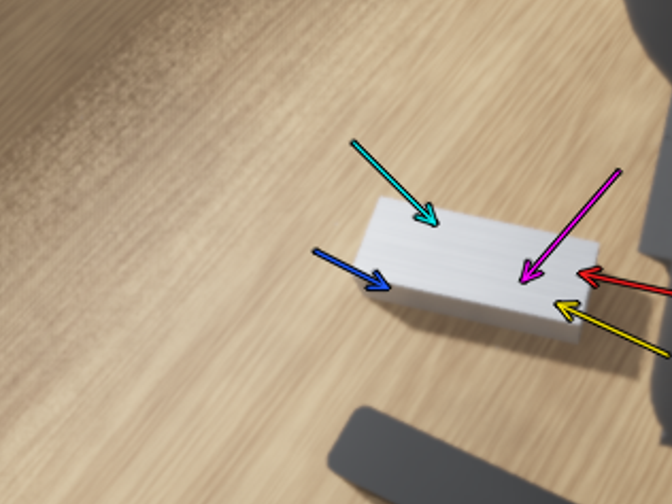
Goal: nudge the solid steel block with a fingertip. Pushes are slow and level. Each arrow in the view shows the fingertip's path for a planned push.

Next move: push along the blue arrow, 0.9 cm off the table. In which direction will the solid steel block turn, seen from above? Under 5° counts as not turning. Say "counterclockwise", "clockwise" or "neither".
counterclockwise
